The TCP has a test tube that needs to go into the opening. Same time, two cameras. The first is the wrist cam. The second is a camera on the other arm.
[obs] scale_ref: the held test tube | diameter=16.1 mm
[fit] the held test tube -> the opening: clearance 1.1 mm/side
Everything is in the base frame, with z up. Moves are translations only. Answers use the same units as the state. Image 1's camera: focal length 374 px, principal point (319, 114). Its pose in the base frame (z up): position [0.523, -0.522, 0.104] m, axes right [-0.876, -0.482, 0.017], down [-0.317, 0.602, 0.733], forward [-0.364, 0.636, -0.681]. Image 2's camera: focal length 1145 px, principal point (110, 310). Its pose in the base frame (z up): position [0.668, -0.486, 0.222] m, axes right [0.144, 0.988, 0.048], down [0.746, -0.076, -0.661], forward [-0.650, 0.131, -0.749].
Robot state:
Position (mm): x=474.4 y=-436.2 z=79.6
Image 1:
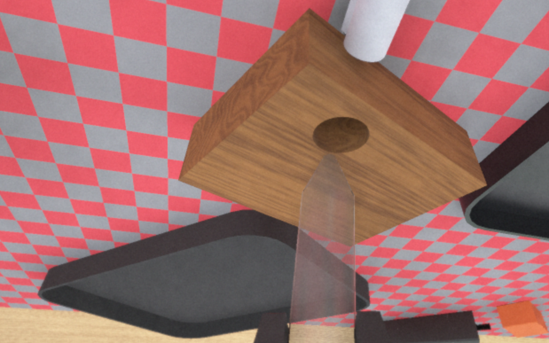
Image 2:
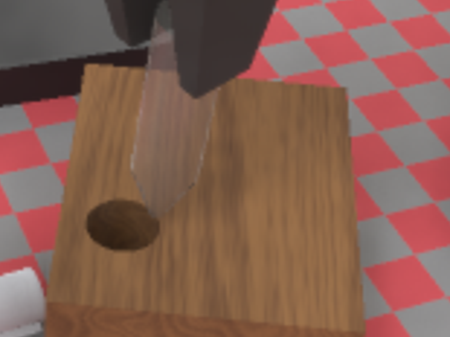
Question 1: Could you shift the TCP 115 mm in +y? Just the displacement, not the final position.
x=0.0 y=115.0 z=0.0
